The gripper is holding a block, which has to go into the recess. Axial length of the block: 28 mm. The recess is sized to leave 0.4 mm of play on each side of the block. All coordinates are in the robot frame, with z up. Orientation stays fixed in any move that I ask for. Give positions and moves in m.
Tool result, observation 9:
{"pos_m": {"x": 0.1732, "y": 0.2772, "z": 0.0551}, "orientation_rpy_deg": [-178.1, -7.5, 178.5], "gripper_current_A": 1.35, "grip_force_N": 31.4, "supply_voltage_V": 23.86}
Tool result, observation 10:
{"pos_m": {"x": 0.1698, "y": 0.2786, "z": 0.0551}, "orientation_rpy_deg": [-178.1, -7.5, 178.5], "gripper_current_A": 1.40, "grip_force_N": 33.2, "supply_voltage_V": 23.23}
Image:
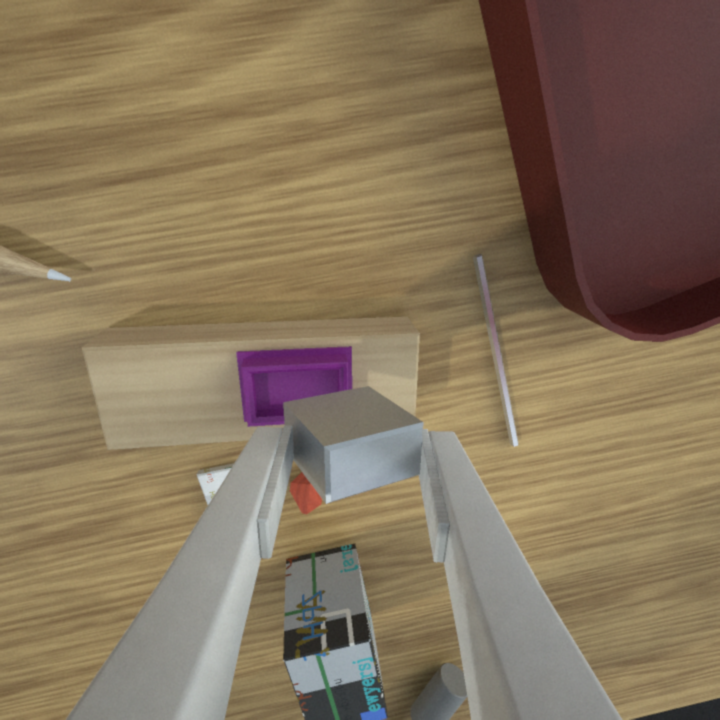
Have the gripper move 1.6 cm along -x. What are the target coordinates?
{"x": 0.1538, "y": 0.2786, "z": 0.0551}
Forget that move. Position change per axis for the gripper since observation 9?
{"x": -0.0034, "y": 0.0014, "z": 0.0000}
